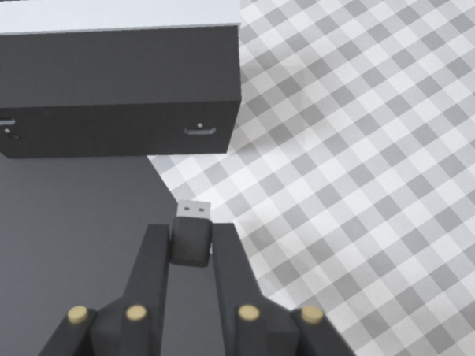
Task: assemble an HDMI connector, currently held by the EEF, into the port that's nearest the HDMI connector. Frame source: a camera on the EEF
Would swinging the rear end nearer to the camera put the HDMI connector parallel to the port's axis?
no
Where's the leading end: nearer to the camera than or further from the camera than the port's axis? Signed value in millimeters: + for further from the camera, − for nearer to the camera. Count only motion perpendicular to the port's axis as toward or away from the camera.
-2
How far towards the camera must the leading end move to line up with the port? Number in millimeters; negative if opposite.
-2
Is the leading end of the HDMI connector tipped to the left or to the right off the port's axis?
right
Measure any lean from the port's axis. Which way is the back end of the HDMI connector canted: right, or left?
It's canted left.
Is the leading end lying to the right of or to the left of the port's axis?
left
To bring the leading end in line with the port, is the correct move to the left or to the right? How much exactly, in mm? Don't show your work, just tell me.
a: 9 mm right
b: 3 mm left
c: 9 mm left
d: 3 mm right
d
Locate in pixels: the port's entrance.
(199,131)
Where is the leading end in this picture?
(194,202)
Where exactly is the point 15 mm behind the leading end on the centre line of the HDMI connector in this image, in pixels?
(191,234)
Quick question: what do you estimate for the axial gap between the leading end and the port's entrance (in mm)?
35
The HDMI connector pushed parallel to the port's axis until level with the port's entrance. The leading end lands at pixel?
(193,128)
